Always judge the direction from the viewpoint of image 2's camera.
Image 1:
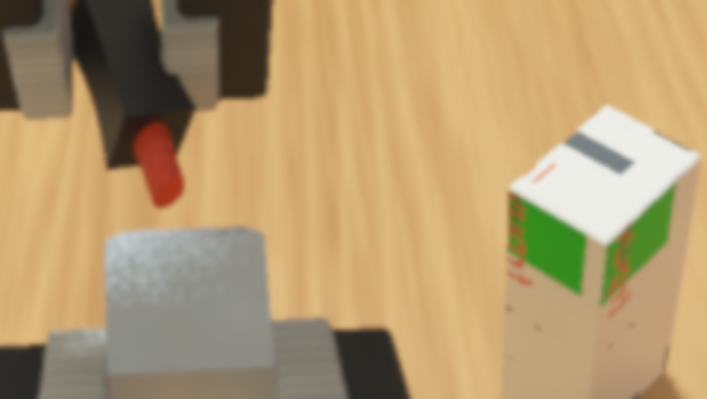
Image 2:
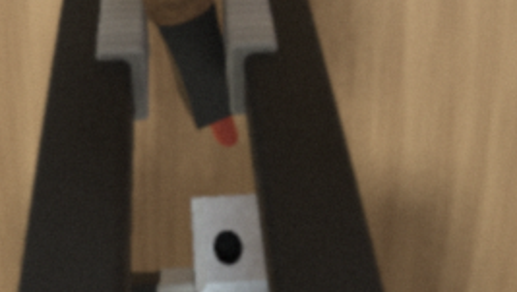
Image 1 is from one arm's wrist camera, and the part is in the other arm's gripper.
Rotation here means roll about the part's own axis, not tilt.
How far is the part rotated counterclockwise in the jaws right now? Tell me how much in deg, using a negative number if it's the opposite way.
15.1
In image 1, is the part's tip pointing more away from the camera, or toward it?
toward
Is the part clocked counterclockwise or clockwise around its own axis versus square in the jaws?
counterclockwise
